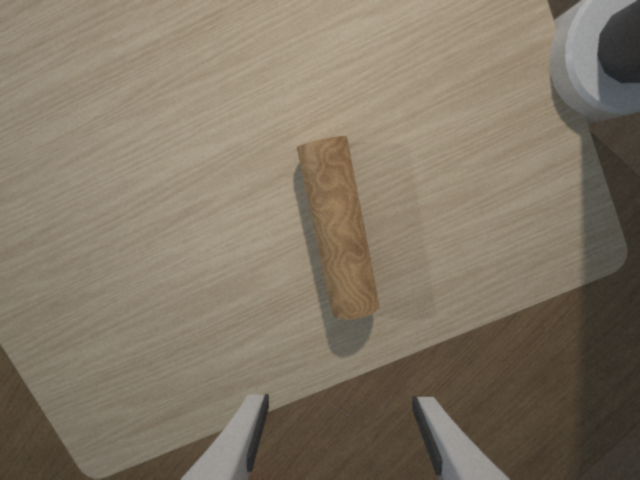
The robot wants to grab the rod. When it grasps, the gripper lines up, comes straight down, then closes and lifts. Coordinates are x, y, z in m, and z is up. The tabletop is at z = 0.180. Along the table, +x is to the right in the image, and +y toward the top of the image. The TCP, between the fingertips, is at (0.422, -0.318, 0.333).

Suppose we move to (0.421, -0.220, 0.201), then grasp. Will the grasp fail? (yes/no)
no

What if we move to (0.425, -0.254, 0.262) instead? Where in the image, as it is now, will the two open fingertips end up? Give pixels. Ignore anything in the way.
(293, 220) and (392, 220)

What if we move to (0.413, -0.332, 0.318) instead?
(256, 407) and (382, 409)

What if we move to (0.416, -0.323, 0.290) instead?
(273, 357) and (381, 358)

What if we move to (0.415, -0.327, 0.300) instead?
(268, 374) and (381, 375)
